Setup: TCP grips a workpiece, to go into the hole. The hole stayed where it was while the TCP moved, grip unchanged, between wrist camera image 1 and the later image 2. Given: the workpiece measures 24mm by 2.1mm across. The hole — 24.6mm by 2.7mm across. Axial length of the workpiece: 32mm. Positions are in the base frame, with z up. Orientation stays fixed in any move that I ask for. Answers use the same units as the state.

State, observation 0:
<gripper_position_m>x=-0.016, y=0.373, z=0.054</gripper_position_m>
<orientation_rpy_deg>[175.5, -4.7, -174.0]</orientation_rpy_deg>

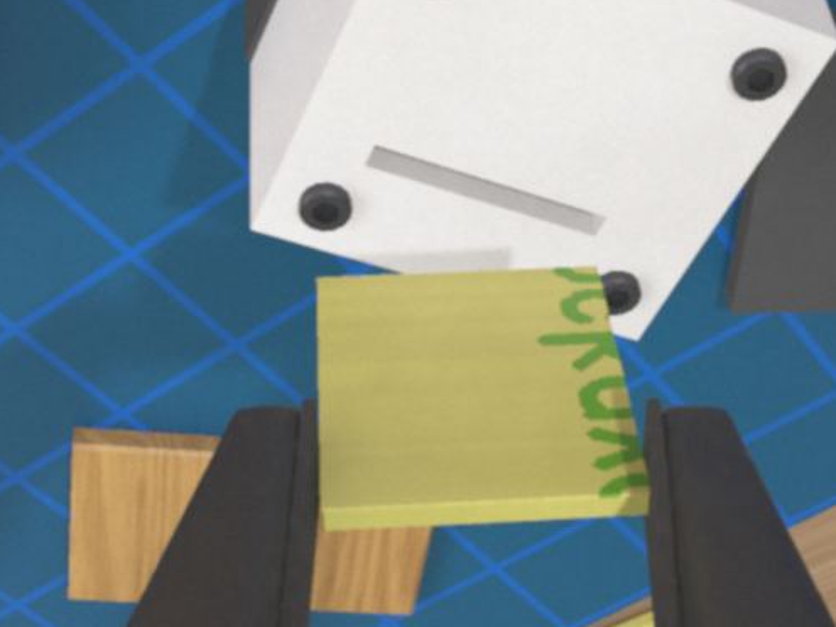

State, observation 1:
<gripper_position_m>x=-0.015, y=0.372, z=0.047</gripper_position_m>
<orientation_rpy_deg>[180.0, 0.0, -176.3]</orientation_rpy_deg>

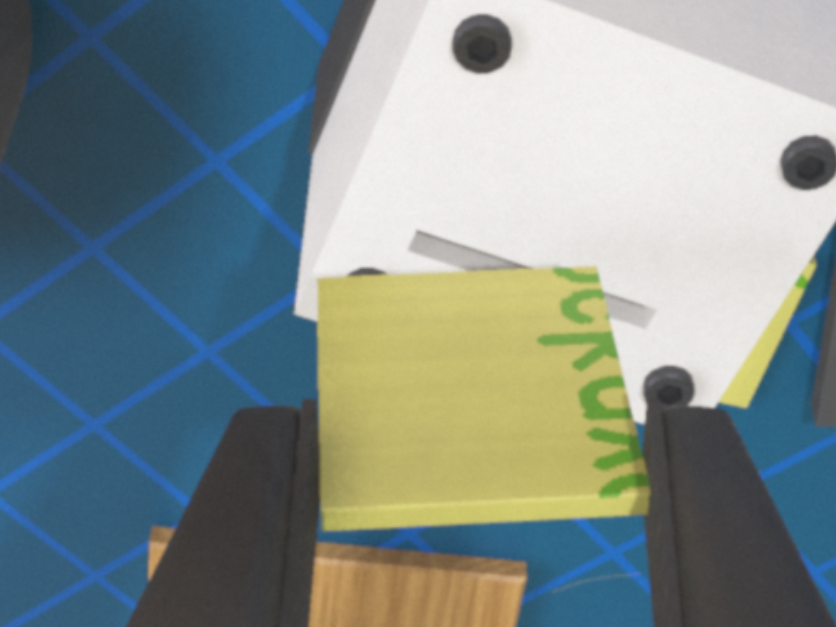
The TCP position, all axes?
x=-0.015, y=0.372, z=0.047
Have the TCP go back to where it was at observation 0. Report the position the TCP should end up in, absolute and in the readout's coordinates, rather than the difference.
x=-0.016, y=0.373, z=0.054
